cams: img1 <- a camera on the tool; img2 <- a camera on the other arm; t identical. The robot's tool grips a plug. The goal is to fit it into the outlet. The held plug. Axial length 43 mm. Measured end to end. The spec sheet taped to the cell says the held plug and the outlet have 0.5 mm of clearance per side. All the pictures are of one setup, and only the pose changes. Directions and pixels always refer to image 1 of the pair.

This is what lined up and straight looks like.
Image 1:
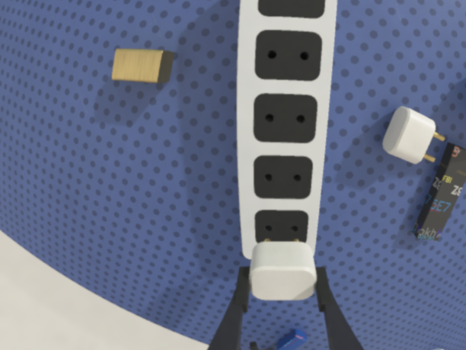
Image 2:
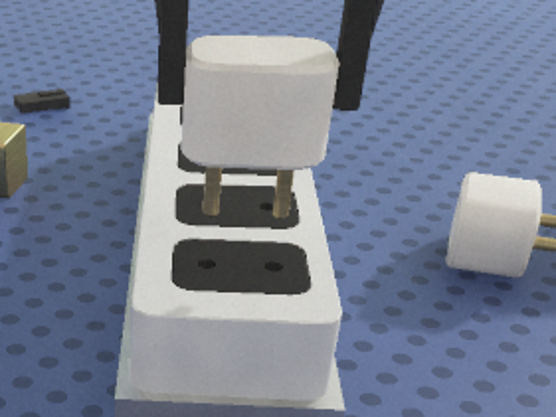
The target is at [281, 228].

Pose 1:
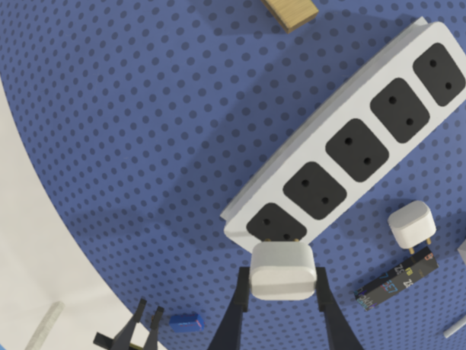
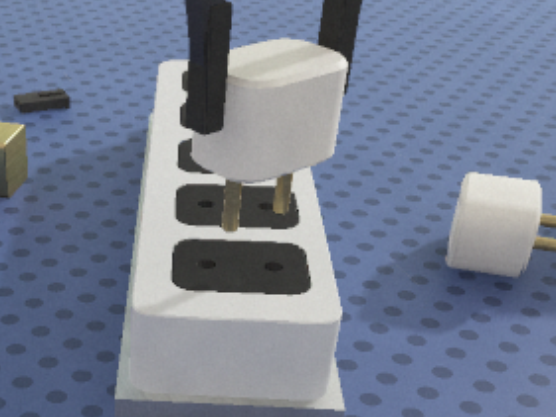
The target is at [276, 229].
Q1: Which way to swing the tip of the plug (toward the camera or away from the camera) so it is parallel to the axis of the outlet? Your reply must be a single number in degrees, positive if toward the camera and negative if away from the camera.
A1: 0
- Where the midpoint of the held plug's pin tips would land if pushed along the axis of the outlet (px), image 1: [281, 230]

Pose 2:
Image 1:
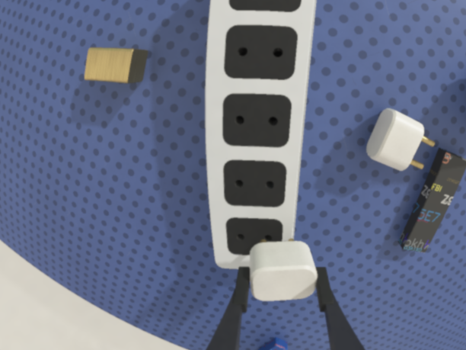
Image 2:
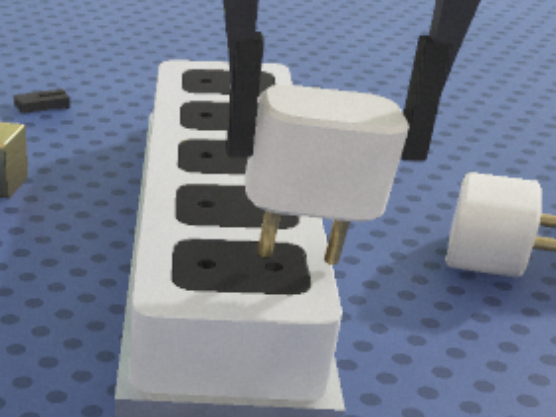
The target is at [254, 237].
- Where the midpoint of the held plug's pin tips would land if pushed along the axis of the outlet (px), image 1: [277, 238]
